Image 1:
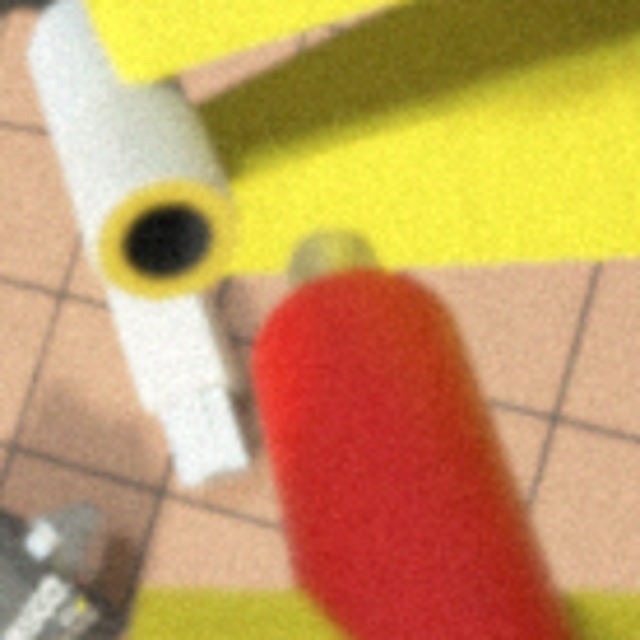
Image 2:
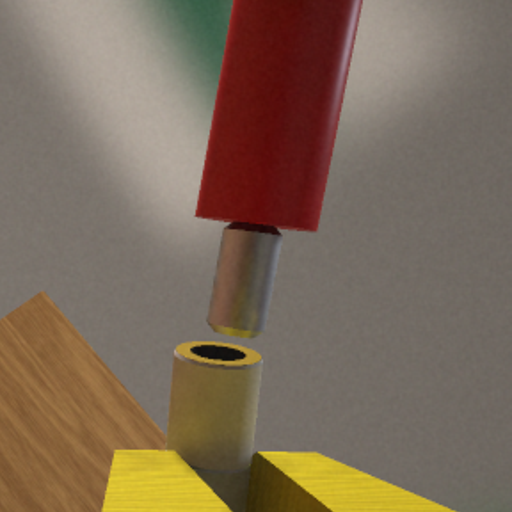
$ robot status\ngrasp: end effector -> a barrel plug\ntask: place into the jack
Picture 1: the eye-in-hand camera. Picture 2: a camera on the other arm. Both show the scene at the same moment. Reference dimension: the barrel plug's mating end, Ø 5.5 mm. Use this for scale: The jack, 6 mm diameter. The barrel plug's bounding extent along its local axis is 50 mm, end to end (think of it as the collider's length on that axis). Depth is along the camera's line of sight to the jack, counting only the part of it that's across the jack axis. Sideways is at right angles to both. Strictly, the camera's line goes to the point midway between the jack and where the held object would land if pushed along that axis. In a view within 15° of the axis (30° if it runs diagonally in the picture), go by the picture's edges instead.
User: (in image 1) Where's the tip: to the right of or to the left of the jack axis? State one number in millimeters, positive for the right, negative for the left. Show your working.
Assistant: Tip at (330, 260), jack at (167, 241)
Gap along the axis ≈ 4.6 mm
Pushed straight in, it lands at (310, 219)
Its miss has a component of 140.5 px to the right
Scale that way ≈ 16.69 px/mm
Offset = 140.5 / 16.69 = 8.4 mm
Answer: 8.4
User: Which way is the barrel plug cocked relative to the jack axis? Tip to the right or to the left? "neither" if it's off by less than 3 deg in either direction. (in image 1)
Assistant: right
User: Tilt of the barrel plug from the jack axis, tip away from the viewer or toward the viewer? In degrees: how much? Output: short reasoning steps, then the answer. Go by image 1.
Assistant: If it were straight, the barrel plug would be seen about 37° from end-on
It's seen about 29° from end-on
Its tail end leans 37 - 29 = 8° toward the viewer, so its tip points away from the viewer
Answer: 8 deg away
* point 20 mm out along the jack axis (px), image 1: (242, 444)
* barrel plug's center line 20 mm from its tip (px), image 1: (383, 450)
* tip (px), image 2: (233, 334)
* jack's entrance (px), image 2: (217, 353)
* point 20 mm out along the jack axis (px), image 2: (236, 171)
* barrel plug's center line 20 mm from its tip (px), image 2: (271, 130)
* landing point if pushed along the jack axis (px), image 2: (229, 378)
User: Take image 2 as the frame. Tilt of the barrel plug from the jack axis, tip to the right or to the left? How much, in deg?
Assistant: 4 deg left
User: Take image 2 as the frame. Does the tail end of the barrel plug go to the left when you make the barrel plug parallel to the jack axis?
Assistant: yes
